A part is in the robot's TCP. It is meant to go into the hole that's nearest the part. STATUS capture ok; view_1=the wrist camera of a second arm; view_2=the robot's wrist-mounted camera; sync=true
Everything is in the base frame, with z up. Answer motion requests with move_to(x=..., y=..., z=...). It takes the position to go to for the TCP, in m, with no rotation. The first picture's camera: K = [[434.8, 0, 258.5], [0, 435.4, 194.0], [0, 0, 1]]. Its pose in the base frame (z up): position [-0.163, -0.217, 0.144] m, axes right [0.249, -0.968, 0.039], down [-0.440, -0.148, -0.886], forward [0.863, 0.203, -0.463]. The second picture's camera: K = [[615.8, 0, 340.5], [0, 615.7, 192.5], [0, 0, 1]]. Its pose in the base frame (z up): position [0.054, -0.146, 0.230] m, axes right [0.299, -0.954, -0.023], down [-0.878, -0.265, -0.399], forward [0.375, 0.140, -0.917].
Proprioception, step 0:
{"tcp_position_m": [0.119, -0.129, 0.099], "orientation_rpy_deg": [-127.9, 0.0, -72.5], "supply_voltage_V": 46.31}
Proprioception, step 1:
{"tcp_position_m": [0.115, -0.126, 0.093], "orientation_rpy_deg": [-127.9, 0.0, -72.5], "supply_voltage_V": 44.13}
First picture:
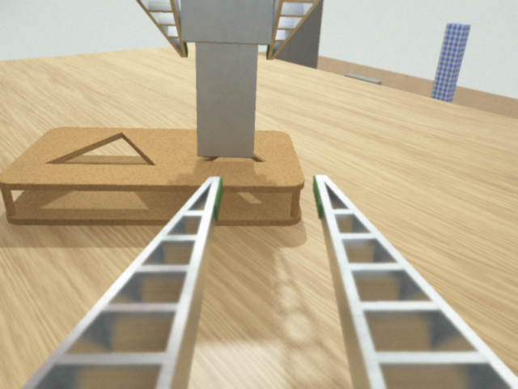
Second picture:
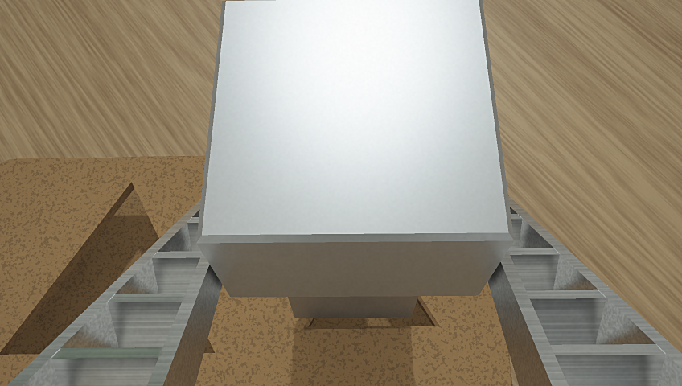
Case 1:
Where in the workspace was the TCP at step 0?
[0.119, -0.129, 0.099]
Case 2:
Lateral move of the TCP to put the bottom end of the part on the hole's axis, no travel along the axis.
move_to(x=0.116, y=-0.132, z=0.093)
